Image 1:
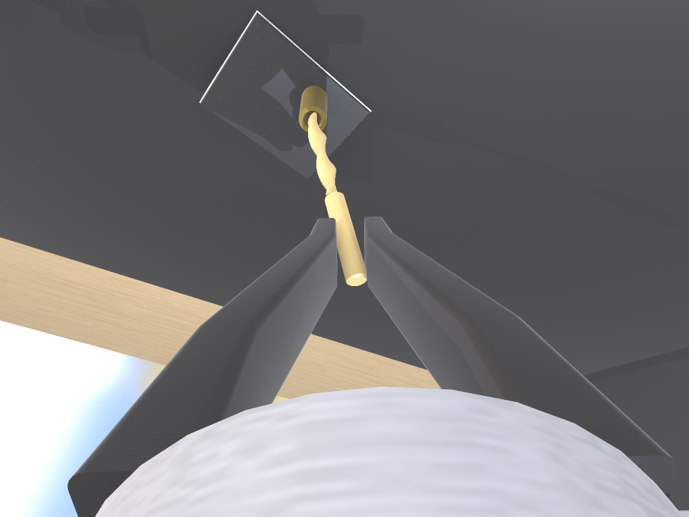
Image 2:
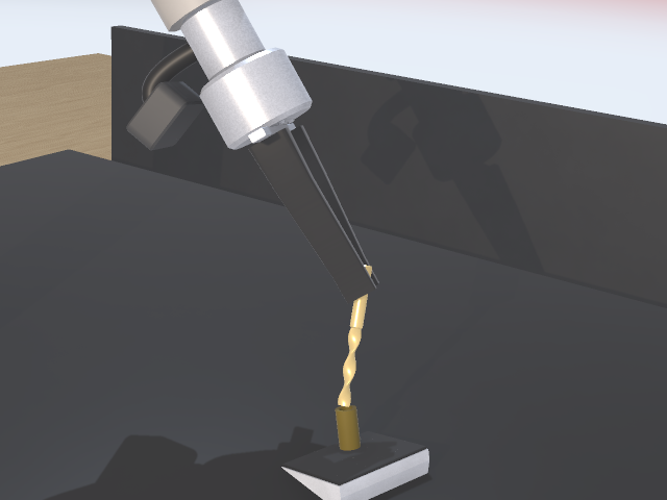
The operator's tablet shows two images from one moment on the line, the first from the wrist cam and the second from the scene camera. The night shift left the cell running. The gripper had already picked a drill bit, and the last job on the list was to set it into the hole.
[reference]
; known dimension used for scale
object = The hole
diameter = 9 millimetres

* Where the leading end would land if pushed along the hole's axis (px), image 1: (312, 117)
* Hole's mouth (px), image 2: (345, 408)
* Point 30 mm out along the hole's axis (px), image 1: (310, 149)
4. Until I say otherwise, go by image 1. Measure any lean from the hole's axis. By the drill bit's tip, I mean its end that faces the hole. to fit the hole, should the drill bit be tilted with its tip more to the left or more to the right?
right
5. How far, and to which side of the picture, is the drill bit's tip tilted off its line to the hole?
14° to the left
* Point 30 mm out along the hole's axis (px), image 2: (340, 365)
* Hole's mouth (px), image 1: (312, 120)
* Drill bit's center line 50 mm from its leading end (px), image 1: (332, 192)
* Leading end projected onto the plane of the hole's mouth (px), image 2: (343, 408)
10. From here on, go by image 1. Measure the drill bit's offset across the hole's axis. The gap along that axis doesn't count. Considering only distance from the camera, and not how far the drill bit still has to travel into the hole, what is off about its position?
It is too close to the camera
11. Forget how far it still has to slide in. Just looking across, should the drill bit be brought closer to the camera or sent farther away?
farther away
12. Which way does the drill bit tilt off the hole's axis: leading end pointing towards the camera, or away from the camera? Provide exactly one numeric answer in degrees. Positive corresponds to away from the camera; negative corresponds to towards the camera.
-12
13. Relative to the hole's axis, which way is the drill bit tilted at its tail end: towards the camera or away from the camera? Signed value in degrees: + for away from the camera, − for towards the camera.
12
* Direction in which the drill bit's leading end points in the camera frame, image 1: [-0.22, -0.83, 0.52]
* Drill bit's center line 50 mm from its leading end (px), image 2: (355, 332)
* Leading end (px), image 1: (312, 119)
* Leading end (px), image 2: (343, 405)
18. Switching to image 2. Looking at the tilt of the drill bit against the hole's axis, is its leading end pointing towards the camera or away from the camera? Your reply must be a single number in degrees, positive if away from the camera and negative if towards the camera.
-9
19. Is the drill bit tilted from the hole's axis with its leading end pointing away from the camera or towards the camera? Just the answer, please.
Towards
